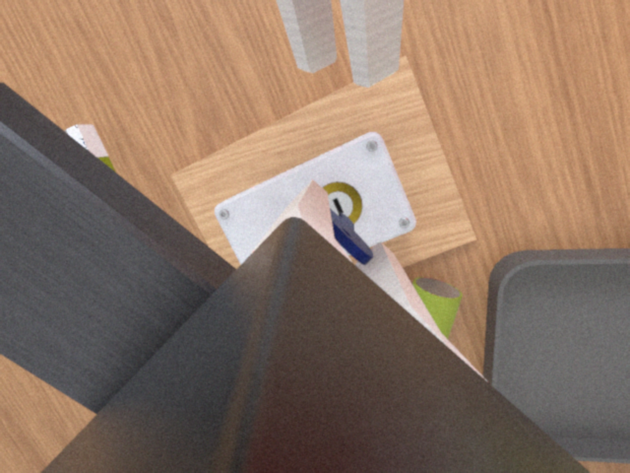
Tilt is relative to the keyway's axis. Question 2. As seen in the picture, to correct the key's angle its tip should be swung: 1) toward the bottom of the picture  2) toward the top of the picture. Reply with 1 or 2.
2
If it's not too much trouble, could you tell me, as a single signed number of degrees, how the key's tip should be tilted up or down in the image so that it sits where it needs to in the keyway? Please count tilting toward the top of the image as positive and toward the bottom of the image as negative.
+6°
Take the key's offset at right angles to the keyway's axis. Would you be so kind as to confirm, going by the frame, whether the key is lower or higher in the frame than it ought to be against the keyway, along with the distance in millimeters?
Higher, 1.1 mm
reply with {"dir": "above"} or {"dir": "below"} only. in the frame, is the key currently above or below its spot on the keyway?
{"dir": "above"}
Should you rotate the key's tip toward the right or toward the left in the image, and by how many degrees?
Toward the right, 2°
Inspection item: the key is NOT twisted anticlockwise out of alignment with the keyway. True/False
False
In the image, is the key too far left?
No
